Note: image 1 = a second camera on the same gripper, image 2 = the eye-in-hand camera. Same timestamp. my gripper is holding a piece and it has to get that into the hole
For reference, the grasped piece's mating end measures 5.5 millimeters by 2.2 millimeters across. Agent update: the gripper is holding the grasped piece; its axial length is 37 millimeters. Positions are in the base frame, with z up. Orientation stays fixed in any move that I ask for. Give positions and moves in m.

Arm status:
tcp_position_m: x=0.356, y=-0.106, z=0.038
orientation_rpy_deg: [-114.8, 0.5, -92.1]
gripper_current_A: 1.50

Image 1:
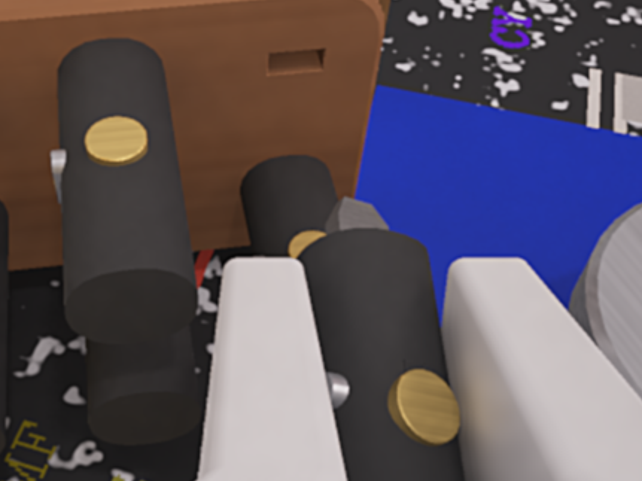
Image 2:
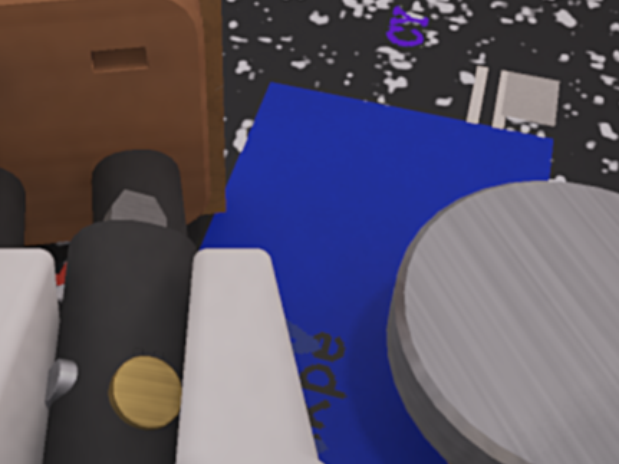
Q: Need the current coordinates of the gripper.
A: x=0.356, y=-0.106, z=0.038
